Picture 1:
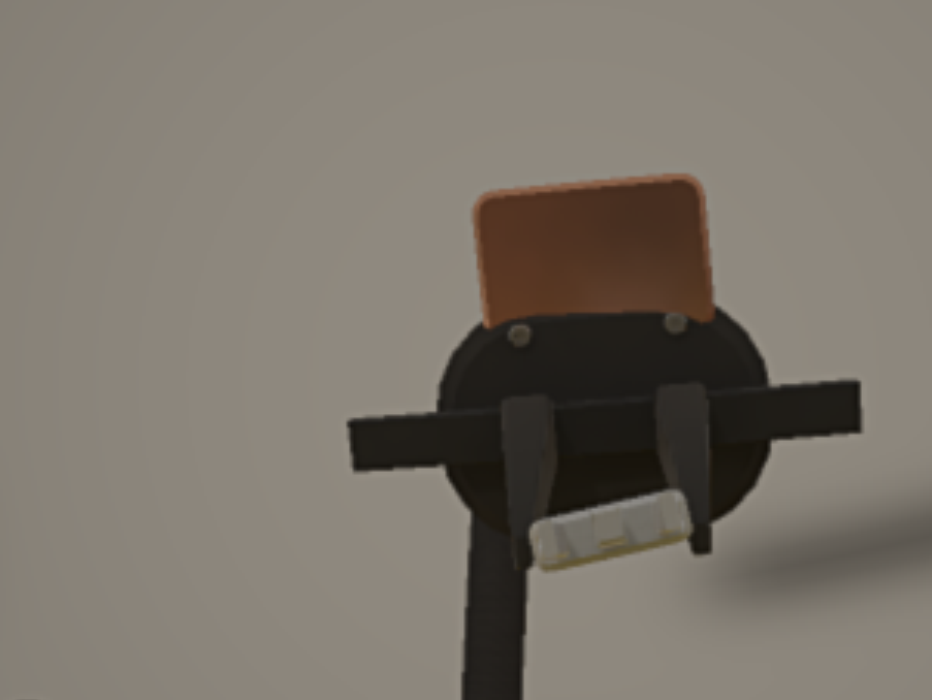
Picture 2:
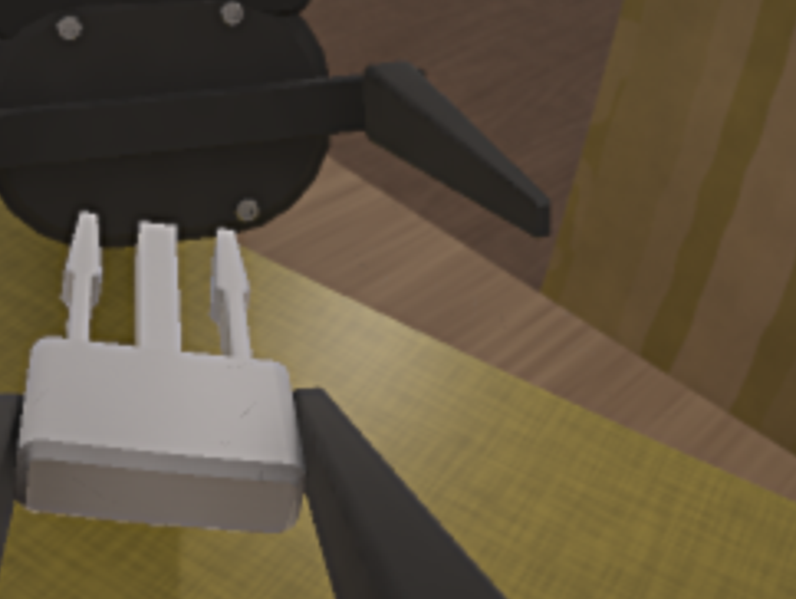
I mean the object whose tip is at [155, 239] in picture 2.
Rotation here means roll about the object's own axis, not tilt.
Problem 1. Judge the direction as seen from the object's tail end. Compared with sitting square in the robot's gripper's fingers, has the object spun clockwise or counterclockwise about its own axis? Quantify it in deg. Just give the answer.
Clockwise, 9°
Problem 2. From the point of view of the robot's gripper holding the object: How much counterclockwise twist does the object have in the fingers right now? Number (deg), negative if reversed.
-9
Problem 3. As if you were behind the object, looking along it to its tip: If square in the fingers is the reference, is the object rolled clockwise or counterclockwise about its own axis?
Clockwise
